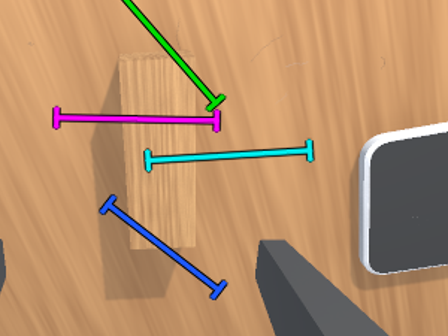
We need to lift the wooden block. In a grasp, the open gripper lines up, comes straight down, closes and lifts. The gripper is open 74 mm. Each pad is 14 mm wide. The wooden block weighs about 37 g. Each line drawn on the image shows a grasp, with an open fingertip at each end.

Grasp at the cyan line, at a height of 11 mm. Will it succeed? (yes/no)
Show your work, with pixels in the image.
Open fingertips: (148, 160) and (309, 150)
Way in: a finger hits the wooden block at (137, 182).
Answer: no
